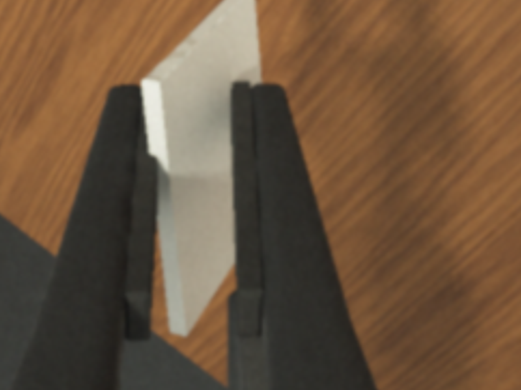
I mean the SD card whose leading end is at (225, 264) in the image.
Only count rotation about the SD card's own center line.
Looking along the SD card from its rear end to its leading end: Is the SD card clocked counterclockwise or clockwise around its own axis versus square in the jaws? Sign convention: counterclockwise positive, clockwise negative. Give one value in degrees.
-27

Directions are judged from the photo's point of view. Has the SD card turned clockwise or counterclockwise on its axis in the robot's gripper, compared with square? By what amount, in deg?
clockwise, 27 deg

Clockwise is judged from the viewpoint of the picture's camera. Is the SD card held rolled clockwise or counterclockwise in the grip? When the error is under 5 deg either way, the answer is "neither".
clockwise

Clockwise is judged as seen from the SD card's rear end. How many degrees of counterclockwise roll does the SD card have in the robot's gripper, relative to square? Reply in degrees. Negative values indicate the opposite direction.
-27
